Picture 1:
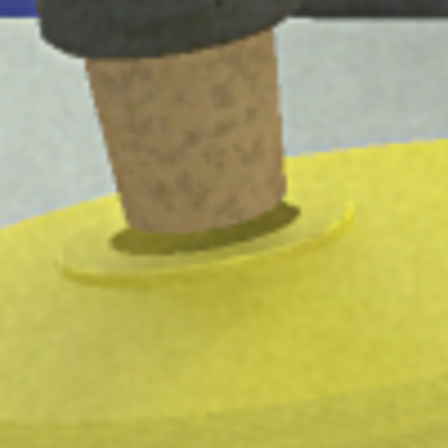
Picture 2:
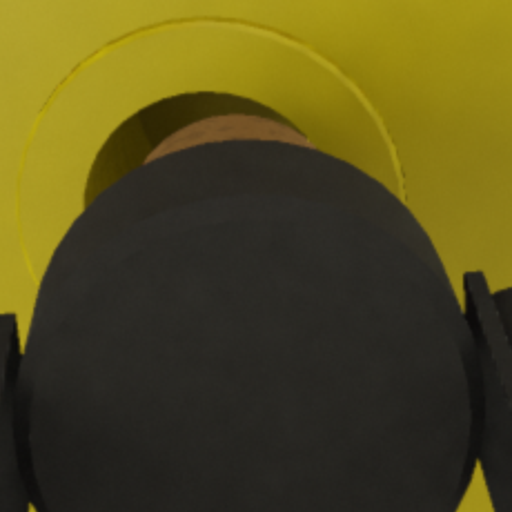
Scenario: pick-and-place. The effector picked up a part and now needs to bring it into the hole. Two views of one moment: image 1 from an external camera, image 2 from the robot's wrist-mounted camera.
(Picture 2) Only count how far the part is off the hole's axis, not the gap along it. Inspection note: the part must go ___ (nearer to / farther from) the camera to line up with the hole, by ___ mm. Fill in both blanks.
Farther from, 1.2 mm

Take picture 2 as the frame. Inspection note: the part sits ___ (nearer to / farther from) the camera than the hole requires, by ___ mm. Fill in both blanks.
Nearer to, 1.2 mm

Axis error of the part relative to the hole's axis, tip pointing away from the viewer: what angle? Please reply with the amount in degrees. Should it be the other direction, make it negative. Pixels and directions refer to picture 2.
2

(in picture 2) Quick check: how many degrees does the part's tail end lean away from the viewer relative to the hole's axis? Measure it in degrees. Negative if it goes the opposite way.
-2

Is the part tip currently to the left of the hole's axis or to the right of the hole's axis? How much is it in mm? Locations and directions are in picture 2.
2.0 mm right
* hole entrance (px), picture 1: (204, 226)
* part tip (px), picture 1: (205, 202)
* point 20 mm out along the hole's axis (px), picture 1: (172, 31)
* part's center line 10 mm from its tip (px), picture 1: (189, 106)
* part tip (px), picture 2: (235, 220)
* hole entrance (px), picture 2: (209, 213)
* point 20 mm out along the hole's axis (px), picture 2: (179, 335)
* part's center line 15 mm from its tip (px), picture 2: (242, 308)
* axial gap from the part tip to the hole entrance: 3.0 mm
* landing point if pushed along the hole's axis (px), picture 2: (238, 205)
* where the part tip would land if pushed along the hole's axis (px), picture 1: (210, 231)
